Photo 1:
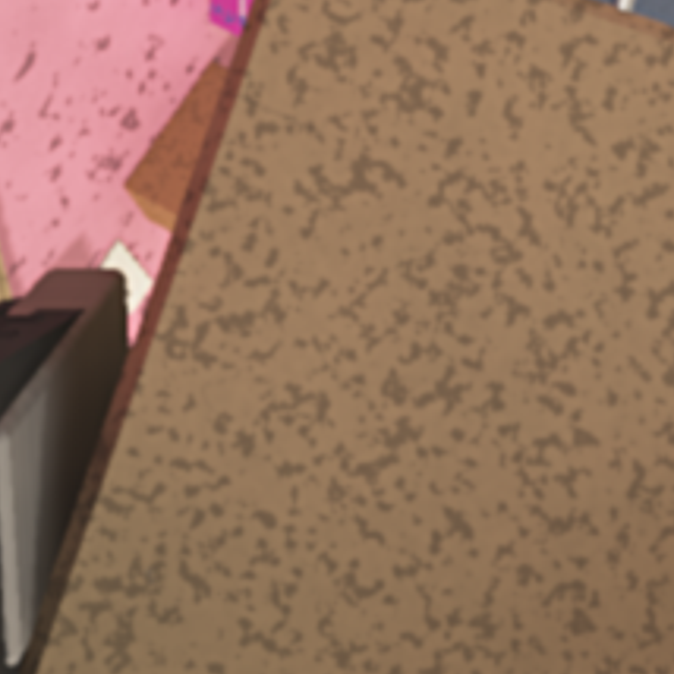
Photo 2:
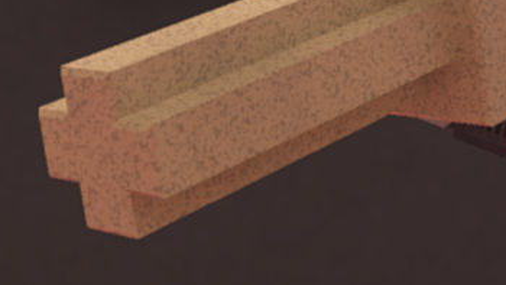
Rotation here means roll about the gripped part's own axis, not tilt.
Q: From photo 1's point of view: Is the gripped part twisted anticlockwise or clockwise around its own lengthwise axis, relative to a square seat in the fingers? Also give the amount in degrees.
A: clockwise, 19 degrees
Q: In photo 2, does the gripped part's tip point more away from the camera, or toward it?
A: toward
